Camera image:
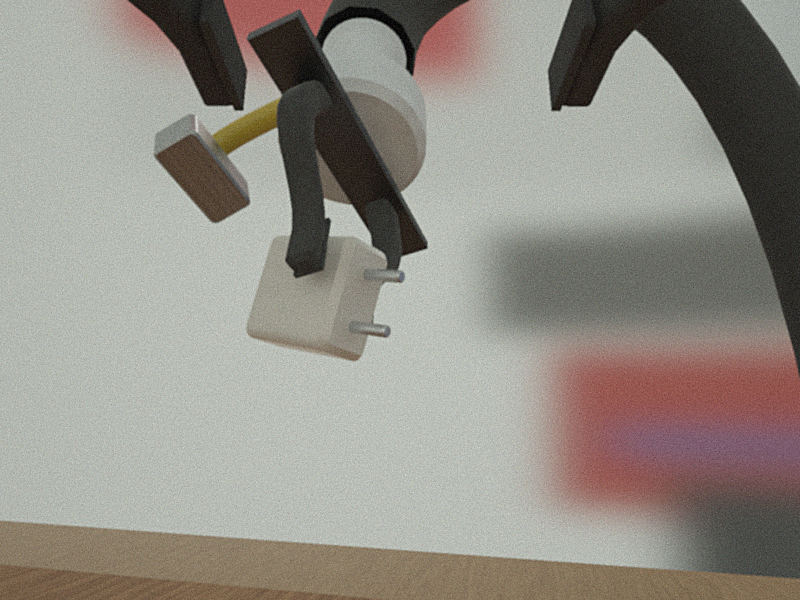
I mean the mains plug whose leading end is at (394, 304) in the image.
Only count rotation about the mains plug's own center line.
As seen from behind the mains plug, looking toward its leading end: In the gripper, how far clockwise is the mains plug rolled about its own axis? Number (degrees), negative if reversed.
22
